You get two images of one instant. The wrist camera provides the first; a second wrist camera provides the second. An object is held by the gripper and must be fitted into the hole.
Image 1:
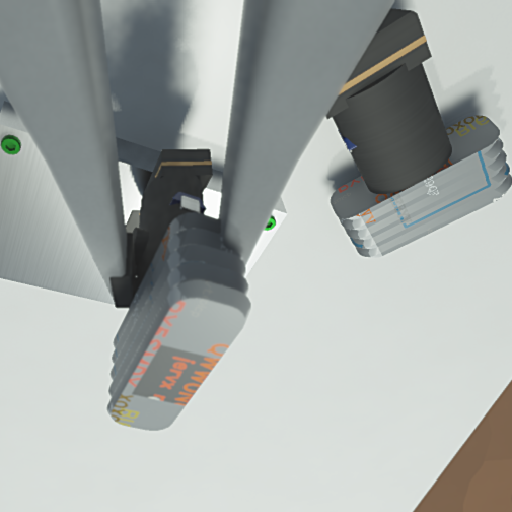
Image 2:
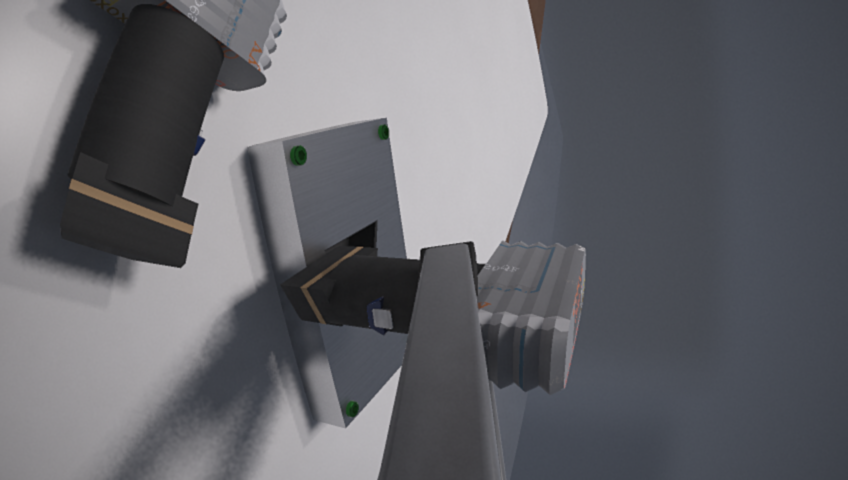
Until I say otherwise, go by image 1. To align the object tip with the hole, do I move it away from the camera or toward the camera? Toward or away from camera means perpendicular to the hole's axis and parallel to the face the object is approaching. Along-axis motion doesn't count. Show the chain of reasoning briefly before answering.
Image 1: tip at [170, 180], hole at [142, 239]
Image 2: tip at [313, 284], hole at [357, 255]
Let g be the gap along the axis, d the offset away from image 1's camera, and s the offset to the right in image 1
s ≈ 11.7 mm
In image 1 it looks -19.5 mm out along the axis: 0.62 g + 0.78 d - 0.03 s = -19.5
In image 2 it looks 9.9 mm across the axis (down is positive): -0.72 d - 0.7 s = 9.9
Solving: g = 0.7 mm, d = -25.1 mm
Final answer: away
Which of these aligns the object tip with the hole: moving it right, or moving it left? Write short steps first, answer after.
Tip at [170, 180], hole at [142, 239]
Gap along the axis ≈ 0.9 mm
Pushed straight in, it lands at [170, 178]
Its miss has a component of 32.5 px right
Scale that way ≈ 2.79 px/mm
Offset = 32.5 / 2.79 = 11.6 mm
Final answer: left
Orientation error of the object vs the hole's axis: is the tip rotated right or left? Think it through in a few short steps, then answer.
Tip at [170, 180]
50 mm back along its center line: [171, 283]
If it were straight, that would be at [182, 280]
The difference has a component of 11.5 px left
At about 3.59 px/mm, that's 11.5 / 3.59 = 3.2 mm
Its back end leans asin(3.2 / 50) = 4° that way, so its tip points right
Final answer: right
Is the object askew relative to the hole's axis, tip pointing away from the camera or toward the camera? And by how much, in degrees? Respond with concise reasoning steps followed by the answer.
If it were straight, the object would be seen about 33° from end-on
It's seen about 34° from end-on
Its back end leans 34 - 33 = 1° away from the camera, so its tip points toward the camera
Final answer: toward, 1°
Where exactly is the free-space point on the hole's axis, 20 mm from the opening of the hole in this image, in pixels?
[144, 275]
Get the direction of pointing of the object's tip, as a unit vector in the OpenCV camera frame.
[0.00, -0.72, 0.69]
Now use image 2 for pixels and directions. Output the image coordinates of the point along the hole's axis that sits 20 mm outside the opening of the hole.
[405, 256]
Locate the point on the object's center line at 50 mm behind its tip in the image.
[464, 300]
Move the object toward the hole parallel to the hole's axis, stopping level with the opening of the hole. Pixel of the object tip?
[311, 284]
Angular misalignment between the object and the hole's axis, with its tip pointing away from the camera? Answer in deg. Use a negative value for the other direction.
-4
